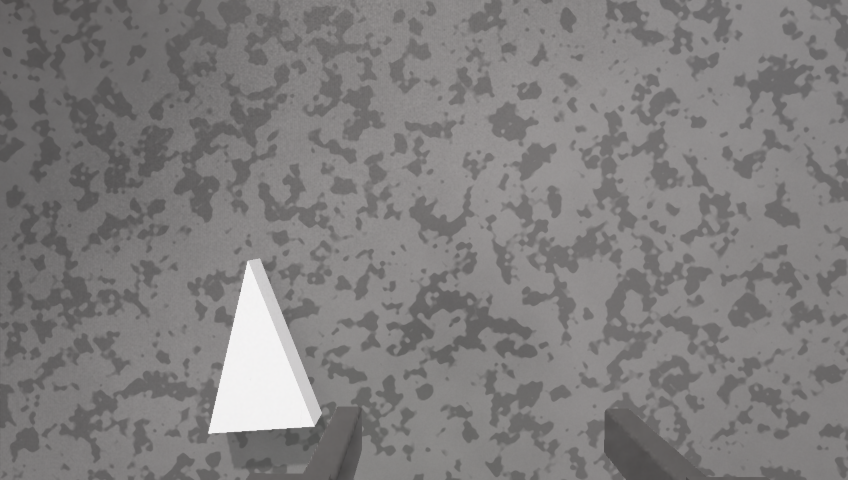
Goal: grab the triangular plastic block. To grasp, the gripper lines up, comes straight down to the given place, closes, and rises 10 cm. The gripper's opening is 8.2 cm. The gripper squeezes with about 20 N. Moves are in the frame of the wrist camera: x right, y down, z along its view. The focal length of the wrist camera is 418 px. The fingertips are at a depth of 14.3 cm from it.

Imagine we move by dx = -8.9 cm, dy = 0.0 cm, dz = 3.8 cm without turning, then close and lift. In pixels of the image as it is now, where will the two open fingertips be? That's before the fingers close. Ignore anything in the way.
(171, 388) and (360, 389)

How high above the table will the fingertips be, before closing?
0.6 cm

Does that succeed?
Yes.

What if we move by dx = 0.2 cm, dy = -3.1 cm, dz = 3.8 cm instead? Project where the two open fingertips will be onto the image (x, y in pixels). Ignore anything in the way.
(379, 316) and (568, 317)

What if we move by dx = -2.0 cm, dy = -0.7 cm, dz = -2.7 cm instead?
(278, 444) and (572, 446)

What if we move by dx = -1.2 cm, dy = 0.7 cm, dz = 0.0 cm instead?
(327, 448) and (567, 450)

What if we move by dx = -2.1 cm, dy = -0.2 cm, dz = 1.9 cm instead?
(316, 402) and (528, 403)

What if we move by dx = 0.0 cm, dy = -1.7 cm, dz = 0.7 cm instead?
(365, 372) and (594, 374)

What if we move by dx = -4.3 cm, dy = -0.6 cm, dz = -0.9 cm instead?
(226, 422) and (481, 424)
